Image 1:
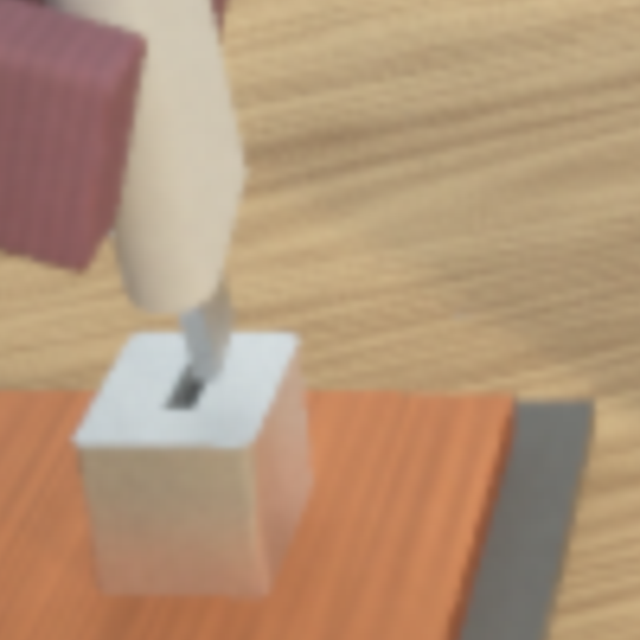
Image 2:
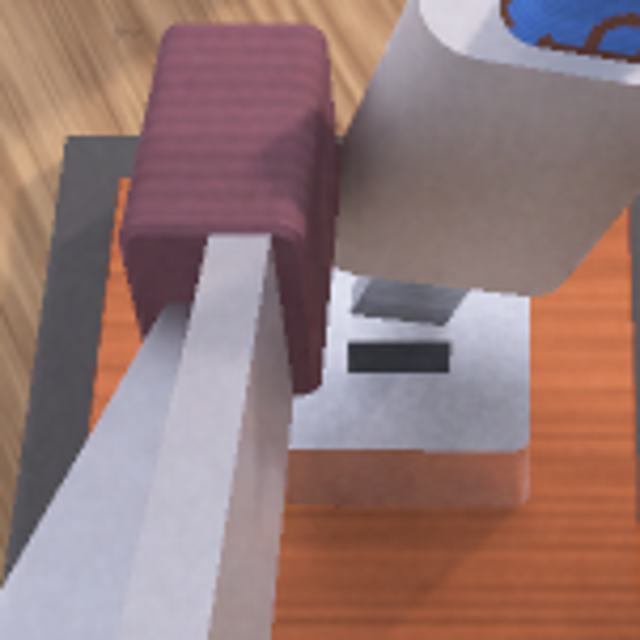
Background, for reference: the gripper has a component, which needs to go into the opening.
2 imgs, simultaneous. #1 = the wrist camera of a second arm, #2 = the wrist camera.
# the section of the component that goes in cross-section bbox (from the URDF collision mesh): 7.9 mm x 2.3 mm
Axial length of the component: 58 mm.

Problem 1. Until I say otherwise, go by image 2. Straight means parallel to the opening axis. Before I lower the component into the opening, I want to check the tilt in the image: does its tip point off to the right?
No

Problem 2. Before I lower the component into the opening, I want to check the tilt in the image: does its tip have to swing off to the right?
Yes

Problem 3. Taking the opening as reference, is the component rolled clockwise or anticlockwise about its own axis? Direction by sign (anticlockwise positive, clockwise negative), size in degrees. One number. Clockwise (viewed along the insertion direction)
0

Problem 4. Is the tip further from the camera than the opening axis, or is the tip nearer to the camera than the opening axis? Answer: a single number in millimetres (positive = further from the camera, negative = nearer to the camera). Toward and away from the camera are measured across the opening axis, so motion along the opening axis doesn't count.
2.8

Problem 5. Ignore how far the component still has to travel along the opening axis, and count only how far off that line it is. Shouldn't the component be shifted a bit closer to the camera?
Yes

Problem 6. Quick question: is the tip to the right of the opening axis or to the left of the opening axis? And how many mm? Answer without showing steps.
right, 0.5 mm

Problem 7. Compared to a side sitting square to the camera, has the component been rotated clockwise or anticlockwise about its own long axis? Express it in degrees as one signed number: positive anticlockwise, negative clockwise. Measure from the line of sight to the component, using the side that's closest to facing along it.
28

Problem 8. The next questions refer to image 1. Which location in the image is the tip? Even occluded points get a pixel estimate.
(215, 350)

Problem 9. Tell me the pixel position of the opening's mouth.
(188, 387)

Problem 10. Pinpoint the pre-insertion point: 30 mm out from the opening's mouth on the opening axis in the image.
(146, 62)

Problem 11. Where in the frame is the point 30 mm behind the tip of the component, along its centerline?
(149, 75)

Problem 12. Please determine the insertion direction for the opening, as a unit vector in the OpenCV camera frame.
[0.08, 0.84, 0.53]

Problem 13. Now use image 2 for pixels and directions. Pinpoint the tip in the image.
(397, 308)

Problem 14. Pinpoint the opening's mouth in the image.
(398, 357)

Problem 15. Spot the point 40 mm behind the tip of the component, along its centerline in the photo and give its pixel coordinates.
(553, 66)

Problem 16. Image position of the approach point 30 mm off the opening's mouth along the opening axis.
(373, 192)

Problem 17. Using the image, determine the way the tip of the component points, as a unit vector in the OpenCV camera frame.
[-0.30, 0.45, 0.84]

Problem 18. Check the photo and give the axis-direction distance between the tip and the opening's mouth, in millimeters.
3.6 mm

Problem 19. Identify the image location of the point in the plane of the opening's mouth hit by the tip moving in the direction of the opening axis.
(400, 325)

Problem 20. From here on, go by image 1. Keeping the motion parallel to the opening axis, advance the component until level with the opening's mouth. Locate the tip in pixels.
(219, 387)

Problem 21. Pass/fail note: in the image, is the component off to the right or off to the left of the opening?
Off to the right
